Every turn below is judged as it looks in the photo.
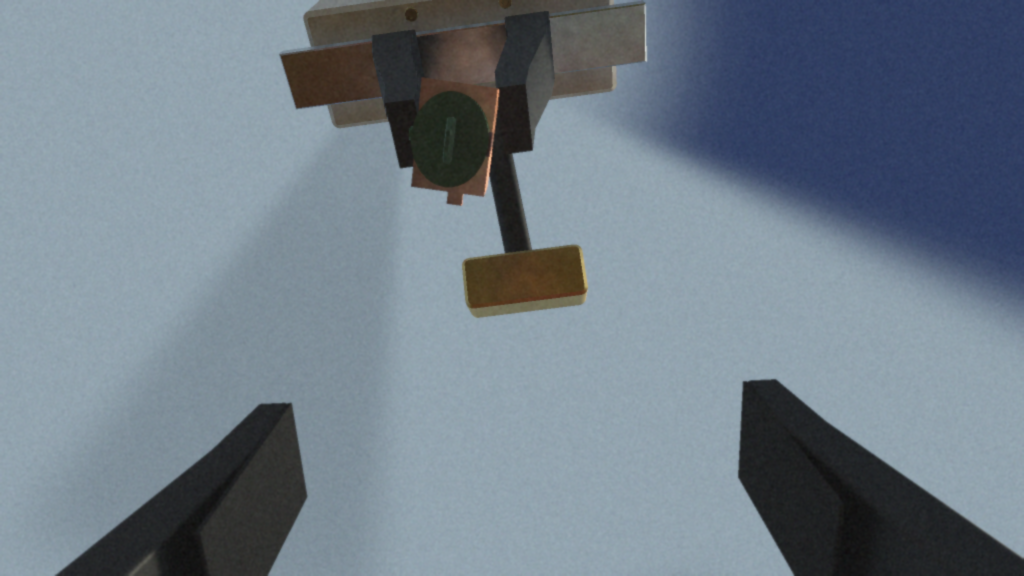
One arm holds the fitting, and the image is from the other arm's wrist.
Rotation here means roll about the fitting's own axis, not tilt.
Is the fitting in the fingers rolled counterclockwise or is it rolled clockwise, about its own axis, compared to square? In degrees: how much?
Clockwise, 15 degrees
